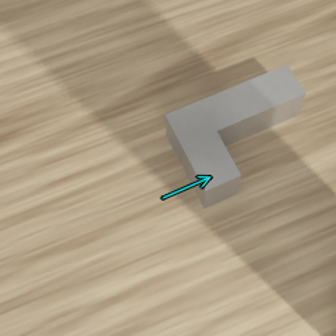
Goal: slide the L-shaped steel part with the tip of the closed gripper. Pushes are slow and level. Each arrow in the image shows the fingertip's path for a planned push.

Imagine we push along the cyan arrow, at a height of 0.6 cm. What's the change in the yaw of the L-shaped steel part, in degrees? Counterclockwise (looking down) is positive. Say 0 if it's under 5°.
18

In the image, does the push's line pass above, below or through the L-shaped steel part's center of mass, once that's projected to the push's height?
Below it

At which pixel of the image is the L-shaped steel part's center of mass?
[228, 129]

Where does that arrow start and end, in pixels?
From [162, 198] to [209, 177]
